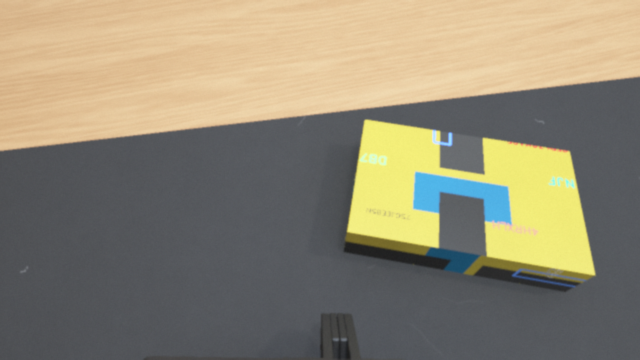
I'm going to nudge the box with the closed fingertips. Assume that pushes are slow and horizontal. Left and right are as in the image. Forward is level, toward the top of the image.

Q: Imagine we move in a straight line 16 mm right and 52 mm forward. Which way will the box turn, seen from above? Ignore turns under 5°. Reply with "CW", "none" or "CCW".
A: CW

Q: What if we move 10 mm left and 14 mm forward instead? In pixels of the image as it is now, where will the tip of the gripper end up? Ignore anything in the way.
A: (309, 292)
